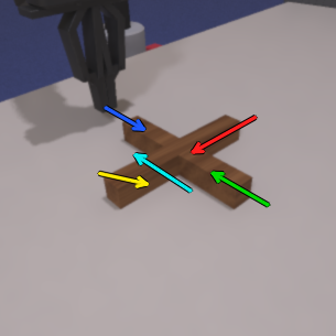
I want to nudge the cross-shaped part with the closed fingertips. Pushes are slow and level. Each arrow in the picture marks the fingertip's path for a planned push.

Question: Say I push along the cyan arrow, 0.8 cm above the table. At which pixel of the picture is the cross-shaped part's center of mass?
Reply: (179, 156)

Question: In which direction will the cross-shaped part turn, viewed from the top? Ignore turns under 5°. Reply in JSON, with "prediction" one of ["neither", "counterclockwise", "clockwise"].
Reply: {"prediction": "clockwise"}
